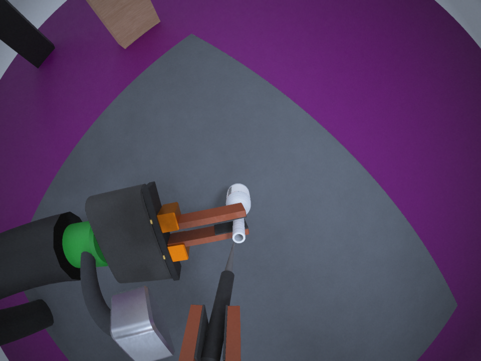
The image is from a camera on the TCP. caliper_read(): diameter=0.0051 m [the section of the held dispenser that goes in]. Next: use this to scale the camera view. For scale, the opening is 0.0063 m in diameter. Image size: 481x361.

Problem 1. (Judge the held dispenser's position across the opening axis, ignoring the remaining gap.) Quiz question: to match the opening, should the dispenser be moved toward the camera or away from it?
Toward it
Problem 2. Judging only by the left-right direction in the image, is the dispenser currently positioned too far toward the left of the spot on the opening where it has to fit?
Yes
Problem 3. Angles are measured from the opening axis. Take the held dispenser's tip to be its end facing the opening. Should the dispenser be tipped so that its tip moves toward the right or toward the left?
Its tip should move toward the left.
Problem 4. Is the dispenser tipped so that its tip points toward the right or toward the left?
Its tip points toward the right.
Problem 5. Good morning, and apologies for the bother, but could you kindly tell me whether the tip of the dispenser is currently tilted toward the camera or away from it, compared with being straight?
Toward
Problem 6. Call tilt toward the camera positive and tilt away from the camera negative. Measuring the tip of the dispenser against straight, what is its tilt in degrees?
+1.9°
